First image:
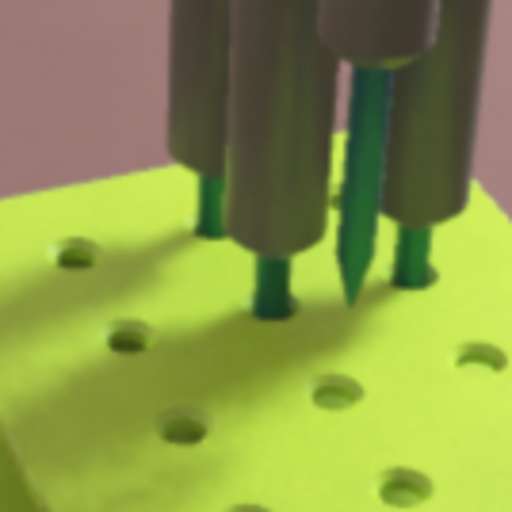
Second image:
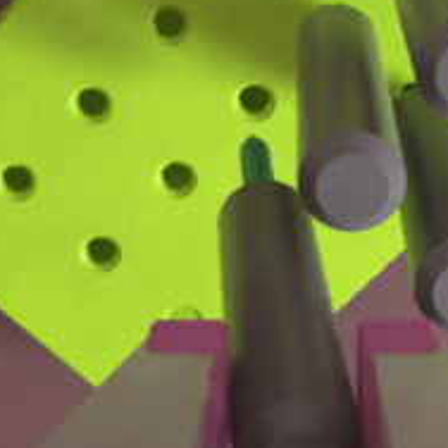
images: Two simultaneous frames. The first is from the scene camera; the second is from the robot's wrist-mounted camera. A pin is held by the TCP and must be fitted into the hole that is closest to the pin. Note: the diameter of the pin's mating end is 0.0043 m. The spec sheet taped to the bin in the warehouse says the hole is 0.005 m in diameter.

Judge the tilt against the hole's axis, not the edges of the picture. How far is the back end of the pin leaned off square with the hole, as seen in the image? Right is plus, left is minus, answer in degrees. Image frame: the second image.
5°
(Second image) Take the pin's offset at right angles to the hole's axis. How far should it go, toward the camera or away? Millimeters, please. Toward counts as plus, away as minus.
+1.1 mm
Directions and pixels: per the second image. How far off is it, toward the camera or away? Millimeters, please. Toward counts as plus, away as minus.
-1.1 mm
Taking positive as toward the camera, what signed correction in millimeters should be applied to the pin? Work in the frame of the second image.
+1.1 mm
